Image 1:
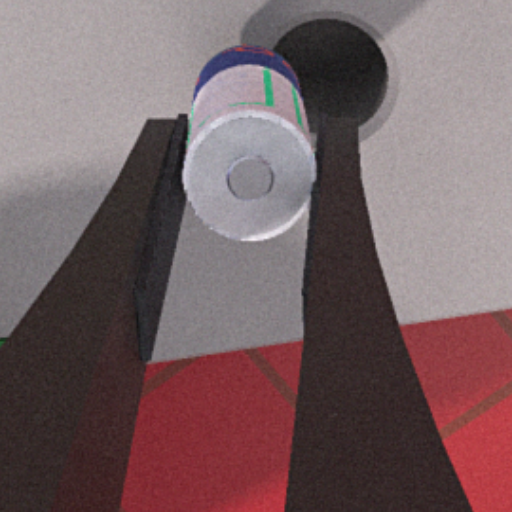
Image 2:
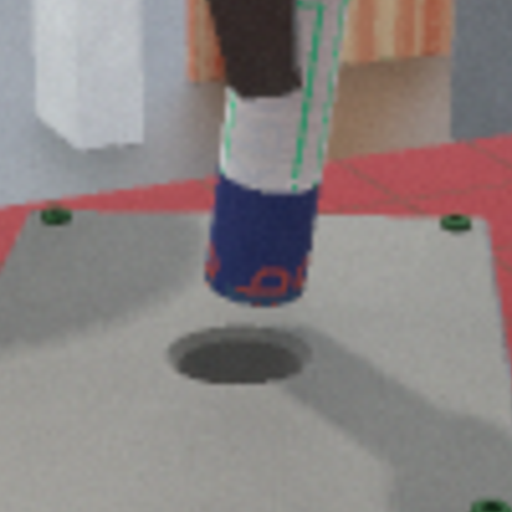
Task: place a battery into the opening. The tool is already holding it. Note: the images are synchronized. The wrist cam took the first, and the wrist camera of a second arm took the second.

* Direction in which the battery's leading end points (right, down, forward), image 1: [-0.11, -0.13, 0.99]
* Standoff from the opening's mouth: 6.4 mm
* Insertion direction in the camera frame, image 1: [-0.01, -0.27, 0.96]
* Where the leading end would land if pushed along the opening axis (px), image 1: [251, 82]
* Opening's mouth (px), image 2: [239, 354]
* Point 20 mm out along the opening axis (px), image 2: [239, 217]
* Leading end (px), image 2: [254, 283]
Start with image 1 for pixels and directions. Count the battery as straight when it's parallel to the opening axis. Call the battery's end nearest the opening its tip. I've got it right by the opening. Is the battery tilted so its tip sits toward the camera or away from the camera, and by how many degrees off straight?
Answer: Tip away from the camera, 10°
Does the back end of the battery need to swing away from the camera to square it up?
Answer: Yes
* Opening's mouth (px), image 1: [326, 80]
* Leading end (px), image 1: [247, 96]
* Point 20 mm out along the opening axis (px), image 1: [319, 129]
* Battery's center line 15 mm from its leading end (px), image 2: [268, 188]
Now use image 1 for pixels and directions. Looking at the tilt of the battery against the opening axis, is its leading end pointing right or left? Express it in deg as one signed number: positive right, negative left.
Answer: -4
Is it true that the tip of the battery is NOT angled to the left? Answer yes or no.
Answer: no
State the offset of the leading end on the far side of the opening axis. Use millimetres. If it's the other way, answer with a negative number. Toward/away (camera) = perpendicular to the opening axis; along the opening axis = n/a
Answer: 2.4
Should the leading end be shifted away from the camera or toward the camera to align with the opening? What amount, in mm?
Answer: 2.4 mm toward
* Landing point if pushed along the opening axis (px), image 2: [254, 325]
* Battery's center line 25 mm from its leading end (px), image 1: [248, 132]
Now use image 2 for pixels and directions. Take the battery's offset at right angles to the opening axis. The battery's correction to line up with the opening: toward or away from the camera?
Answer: Toward
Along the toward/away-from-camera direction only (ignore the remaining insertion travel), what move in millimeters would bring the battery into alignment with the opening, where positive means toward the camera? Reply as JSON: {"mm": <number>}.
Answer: {"mm": 10.1}
